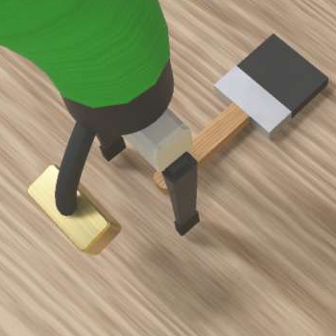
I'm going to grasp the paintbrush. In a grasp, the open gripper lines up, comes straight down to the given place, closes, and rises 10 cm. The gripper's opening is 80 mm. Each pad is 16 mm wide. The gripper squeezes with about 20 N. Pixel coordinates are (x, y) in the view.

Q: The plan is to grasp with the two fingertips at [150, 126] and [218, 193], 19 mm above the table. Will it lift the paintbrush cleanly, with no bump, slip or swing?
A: No
